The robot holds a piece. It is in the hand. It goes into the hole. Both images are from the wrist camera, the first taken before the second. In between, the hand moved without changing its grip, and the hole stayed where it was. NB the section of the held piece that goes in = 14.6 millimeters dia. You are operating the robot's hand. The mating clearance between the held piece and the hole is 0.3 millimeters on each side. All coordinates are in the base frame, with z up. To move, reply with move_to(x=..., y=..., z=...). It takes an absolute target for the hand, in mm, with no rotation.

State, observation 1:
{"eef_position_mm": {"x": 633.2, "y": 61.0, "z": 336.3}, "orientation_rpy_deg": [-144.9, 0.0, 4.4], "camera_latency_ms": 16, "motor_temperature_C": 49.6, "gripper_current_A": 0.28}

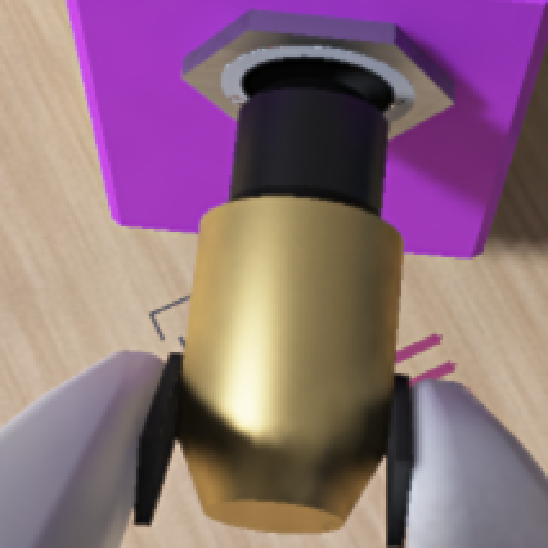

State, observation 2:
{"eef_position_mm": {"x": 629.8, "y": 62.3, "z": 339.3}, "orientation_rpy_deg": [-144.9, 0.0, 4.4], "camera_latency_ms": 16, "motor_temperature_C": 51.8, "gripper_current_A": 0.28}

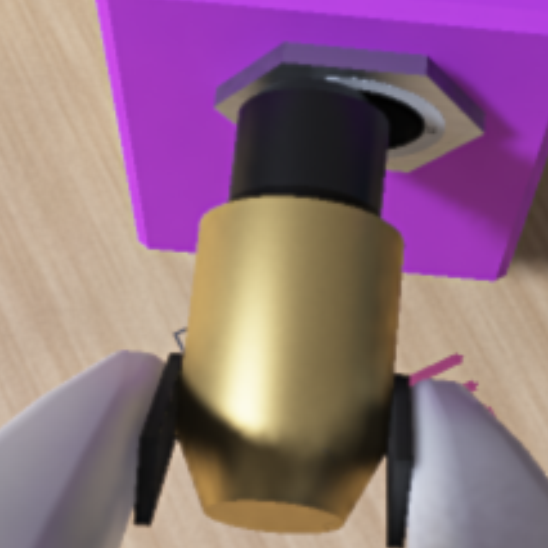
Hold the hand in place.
move_to(x=629.8, y=62.3, z=339.3)
